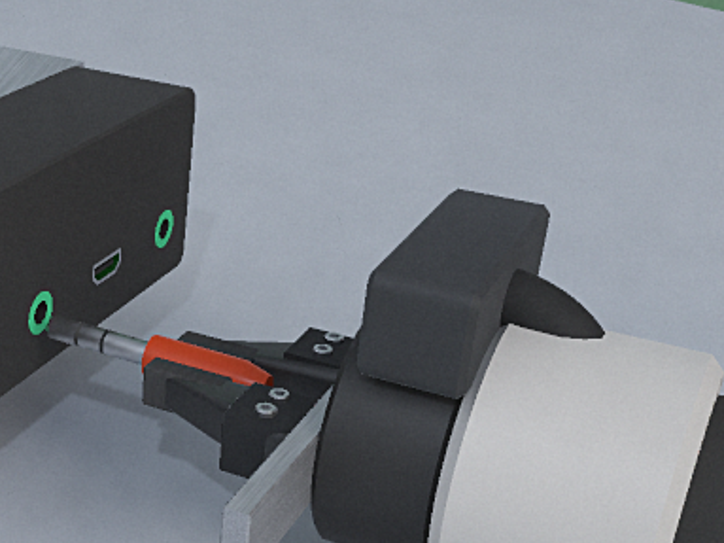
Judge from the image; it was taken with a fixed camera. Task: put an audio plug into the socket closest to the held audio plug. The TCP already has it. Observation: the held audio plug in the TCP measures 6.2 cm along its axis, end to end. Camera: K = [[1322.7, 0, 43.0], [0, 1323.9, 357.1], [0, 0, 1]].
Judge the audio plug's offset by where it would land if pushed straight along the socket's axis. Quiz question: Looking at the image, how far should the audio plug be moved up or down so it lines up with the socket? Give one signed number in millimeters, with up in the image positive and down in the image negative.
+3 mm
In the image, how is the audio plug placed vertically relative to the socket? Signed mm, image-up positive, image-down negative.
-3 mm
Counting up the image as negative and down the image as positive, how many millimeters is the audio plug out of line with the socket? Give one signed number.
+3 mm
